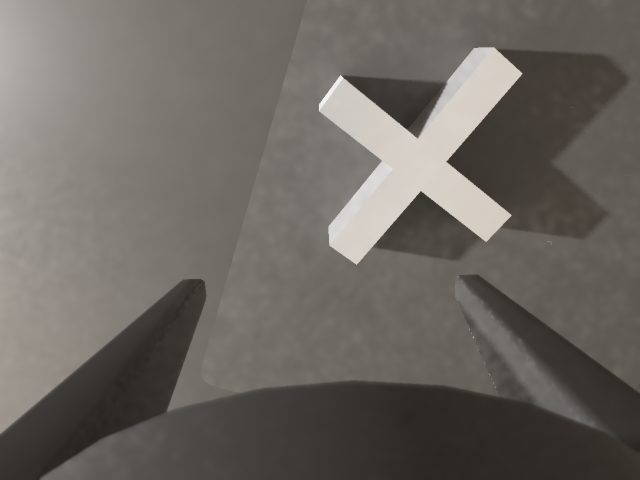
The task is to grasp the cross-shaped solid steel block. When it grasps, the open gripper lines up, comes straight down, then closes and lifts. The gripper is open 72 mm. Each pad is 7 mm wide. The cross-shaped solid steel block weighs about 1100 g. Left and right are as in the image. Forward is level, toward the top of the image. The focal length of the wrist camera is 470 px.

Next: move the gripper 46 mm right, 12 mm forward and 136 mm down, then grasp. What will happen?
It's held firmly, and lifts cleanly.

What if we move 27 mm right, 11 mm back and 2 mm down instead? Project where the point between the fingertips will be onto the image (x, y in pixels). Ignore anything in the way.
(417, 316)
